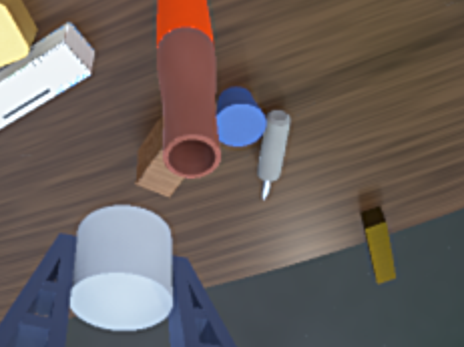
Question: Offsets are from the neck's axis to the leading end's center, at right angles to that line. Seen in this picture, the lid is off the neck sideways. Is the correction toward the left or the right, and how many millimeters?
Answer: Toward the right, 17 mm
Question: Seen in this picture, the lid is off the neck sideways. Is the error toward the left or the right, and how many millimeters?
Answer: Toward the left, 17 mm
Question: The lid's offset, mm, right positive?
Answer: -17 mm
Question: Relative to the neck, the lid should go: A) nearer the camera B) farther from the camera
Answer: B
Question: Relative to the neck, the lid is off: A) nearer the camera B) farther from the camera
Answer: A
